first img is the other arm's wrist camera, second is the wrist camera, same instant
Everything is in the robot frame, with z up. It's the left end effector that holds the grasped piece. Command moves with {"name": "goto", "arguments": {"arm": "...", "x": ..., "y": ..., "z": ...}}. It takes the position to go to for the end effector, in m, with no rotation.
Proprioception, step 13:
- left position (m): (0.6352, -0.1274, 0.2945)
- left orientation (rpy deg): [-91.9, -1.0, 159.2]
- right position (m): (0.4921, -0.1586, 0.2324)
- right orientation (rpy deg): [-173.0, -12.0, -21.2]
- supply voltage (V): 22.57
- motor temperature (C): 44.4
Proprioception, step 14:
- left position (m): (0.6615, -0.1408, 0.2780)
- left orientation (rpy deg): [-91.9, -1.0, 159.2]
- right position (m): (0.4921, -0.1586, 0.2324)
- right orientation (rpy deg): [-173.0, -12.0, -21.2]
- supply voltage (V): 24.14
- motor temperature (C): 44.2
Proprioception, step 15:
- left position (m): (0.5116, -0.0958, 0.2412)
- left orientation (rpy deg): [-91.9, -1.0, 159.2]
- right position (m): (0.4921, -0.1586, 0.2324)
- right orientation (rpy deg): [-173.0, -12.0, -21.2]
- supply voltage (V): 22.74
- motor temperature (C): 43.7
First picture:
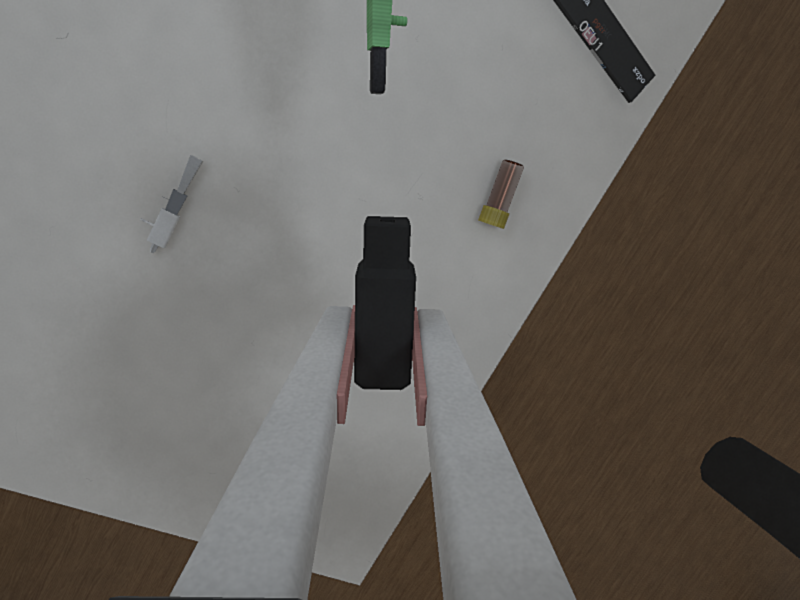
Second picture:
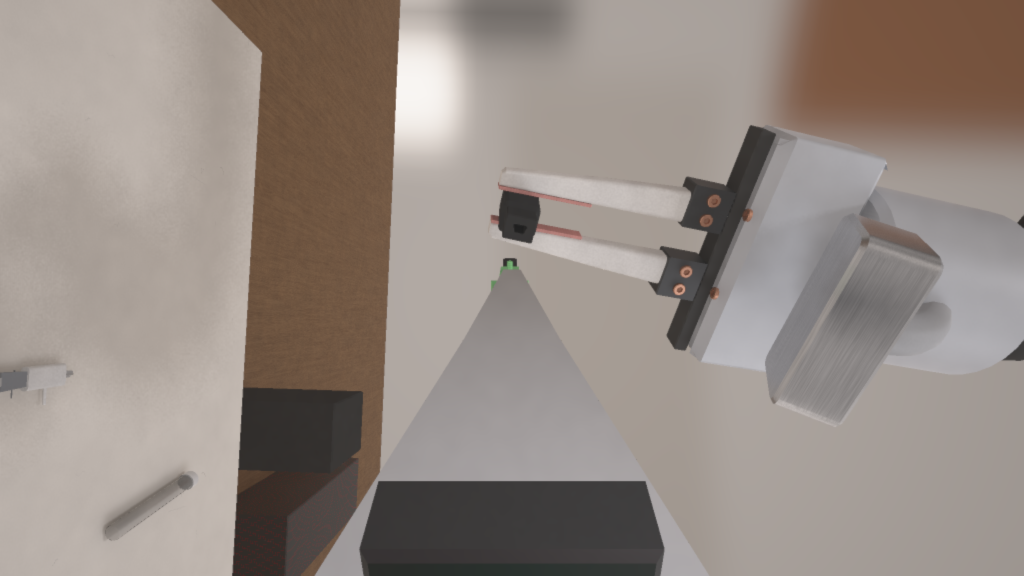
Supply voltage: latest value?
22.74 V
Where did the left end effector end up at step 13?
(0.6352, -0.1274, 0.2945)
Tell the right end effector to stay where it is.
{"name": "goto", "arguments": {"arm": "right", "x": 0.4921, "y": -0.1586, "z": 0.2324}}
